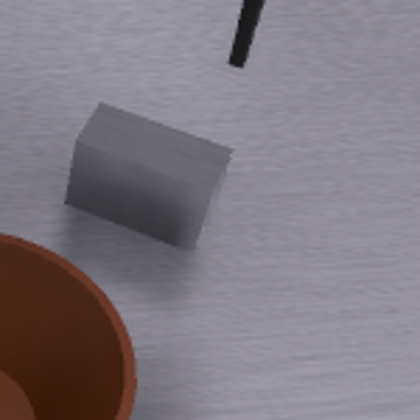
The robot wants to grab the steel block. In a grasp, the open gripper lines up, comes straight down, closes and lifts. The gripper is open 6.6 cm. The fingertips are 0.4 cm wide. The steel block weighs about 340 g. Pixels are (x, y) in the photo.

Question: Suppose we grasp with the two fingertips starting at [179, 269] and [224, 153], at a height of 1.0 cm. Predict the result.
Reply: It's held firmly, and lifts cleanly.
